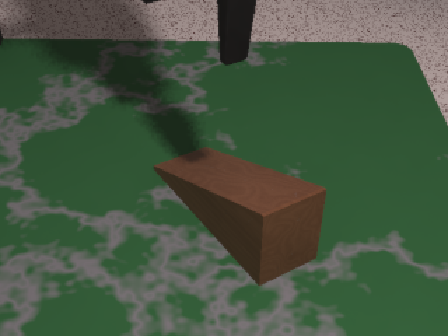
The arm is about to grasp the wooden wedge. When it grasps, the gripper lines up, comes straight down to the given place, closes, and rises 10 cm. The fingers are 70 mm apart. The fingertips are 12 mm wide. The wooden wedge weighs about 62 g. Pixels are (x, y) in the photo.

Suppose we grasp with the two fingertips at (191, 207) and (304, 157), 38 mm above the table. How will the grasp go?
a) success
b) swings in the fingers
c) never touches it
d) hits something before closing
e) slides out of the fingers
c
